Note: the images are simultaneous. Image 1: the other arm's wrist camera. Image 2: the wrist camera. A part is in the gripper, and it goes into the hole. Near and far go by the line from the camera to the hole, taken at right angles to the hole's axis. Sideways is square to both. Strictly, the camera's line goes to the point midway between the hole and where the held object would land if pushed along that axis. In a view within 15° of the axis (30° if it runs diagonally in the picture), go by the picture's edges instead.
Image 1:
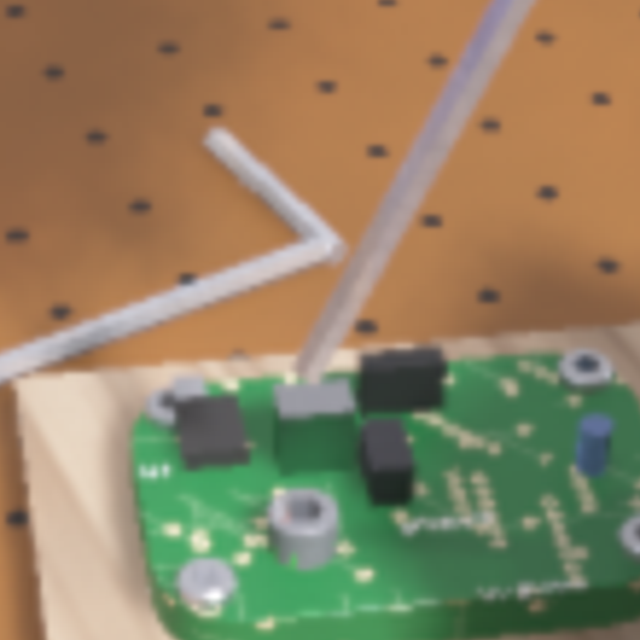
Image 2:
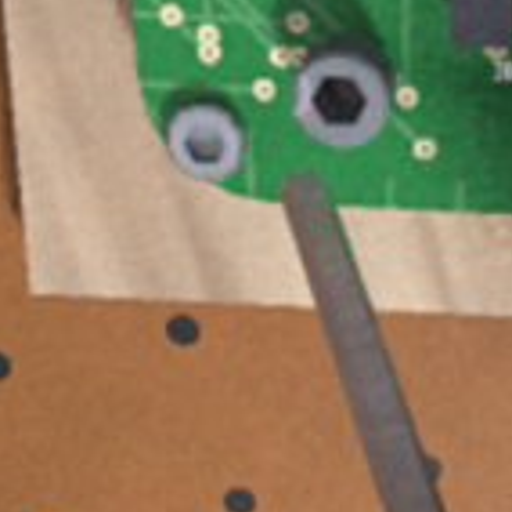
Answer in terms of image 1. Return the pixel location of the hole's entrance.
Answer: (303, 509)

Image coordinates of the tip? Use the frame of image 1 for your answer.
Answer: (306, 372)

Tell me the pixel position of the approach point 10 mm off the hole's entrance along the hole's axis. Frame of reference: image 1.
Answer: (304, 437)

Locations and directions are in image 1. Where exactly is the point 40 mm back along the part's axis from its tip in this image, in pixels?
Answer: (467, 82)

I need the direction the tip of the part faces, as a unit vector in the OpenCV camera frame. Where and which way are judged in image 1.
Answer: [-0.36, 0.52, 0.78]

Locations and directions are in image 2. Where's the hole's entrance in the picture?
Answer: (339, 101)

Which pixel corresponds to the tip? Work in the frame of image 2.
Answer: (303, 189)

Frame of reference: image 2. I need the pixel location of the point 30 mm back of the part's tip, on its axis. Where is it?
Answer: (392, 448)

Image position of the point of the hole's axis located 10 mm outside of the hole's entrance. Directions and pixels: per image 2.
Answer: (320, 146)

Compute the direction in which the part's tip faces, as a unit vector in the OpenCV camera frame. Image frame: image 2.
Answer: [-0.30, -0.63, 0.72]

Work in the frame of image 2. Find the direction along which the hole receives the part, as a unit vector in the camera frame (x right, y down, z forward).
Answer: [0.00, -0.49, 0.87]

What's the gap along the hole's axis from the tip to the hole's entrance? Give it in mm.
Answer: 18.7 mm

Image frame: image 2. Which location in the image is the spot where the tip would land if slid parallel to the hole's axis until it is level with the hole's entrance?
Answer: (339, 101)

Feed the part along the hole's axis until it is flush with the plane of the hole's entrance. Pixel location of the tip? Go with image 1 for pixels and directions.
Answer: (303, 508)

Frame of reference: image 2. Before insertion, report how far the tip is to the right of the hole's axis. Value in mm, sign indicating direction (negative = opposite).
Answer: 0.0

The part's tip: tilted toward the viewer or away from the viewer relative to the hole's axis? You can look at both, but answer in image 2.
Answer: toward

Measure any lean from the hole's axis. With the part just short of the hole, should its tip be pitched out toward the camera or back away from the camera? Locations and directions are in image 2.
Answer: Back away from the camera

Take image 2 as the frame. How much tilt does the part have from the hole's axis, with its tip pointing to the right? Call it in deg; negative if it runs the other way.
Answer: -21

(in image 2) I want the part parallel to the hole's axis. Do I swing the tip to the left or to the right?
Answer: right

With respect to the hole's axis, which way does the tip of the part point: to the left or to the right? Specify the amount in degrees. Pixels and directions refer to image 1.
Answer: left, 20 degrees

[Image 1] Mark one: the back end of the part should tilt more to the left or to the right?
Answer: left
